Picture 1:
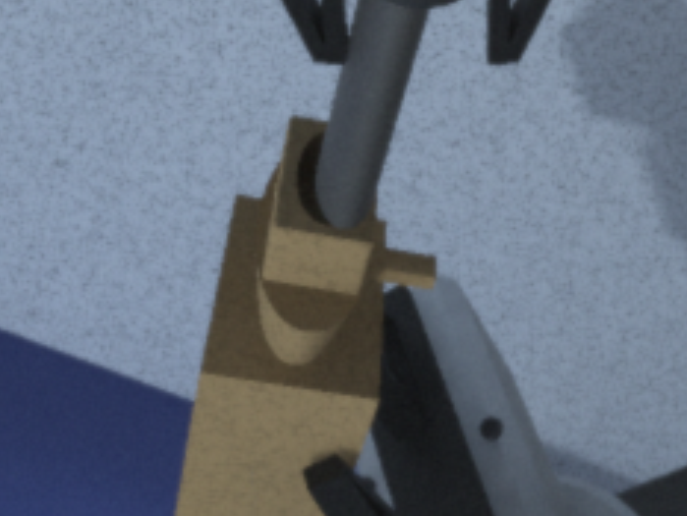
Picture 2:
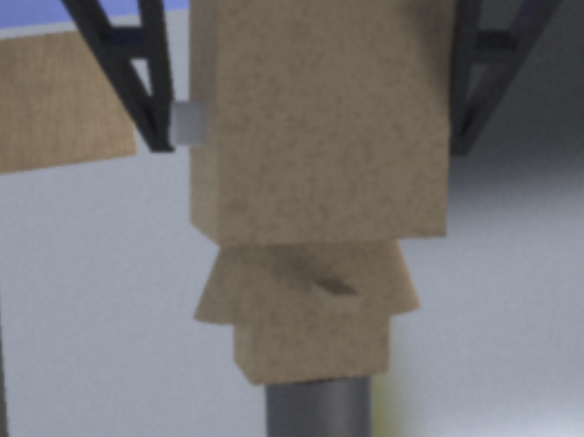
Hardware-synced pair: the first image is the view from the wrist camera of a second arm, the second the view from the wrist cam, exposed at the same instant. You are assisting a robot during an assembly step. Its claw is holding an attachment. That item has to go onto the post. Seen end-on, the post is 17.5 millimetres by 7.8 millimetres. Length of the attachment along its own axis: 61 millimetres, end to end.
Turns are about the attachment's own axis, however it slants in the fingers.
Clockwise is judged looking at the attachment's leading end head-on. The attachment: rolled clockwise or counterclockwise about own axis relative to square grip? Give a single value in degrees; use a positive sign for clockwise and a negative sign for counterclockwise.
18
